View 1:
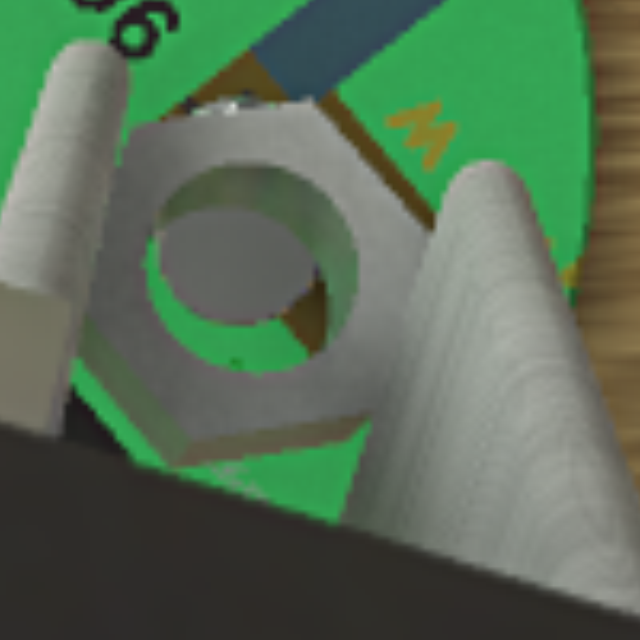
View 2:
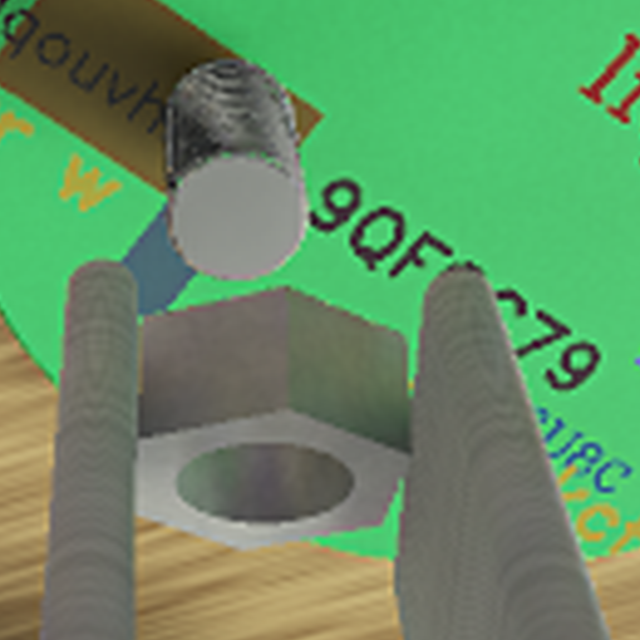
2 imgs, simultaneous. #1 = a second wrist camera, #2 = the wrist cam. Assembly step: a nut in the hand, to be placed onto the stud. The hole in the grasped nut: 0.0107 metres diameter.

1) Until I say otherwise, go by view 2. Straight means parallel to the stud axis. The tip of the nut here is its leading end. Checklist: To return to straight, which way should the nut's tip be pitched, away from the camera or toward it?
The tip should be pitched 31.6° away from the camera.

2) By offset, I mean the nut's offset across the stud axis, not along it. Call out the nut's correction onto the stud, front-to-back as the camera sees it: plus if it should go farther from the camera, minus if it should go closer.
-1.9 mm

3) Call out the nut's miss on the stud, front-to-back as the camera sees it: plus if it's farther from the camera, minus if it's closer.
+1.9 mm

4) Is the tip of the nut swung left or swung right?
It's swung right.

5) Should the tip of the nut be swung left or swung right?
It should be swung left.

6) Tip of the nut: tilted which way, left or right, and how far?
4.2° to the right

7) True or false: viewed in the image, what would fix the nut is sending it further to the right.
False

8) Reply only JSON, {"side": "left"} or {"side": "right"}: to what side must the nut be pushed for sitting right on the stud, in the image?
{"side": "left"}
